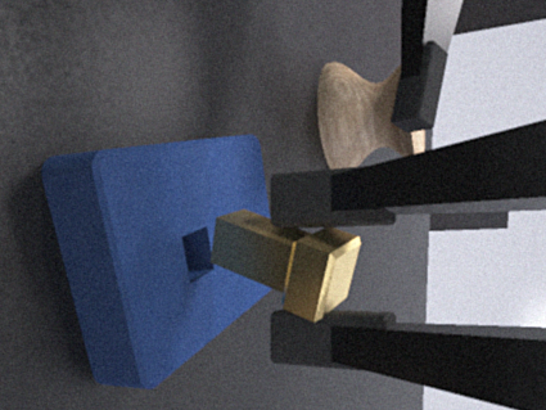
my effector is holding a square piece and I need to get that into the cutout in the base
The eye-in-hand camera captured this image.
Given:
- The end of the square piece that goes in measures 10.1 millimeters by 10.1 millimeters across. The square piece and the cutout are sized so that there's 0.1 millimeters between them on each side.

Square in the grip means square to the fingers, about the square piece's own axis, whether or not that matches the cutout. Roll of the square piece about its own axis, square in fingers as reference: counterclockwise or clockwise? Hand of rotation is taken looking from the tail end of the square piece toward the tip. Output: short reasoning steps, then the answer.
Across its tip, its midline runs from (224, 256) to (230, 212)
Square in the fingers, that would run from (220, 257) to (234, 212)
So it's rolled about 17° counterclockwise
Answer: Counterclockwise

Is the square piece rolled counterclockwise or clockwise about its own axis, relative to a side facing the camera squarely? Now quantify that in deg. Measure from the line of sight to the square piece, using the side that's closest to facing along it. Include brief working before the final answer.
Across its tip, its midline runs from (224, 256) to (230, 212)
Square to the camera, that would run from (218, 257) to (235, 213)
So it's rolled about 24° counterclockwise
Answer: 24° counterclockwise

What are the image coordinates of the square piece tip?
(227, 235)

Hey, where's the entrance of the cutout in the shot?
(198, 254)

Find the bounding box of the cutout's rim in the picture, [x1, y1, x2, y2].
[181, 226, 214, 283]

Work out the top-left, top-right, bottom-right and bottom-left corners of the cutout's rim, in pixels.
(181, 236), (207, 226), (214, 269), (190, 283)

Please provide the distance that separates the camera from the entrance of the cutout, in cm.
10.9 cm

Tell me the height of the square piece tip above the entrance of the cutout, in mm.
7.5

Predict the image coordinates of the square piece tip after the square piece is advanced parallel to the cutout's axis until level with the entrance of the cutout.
(197, 236)
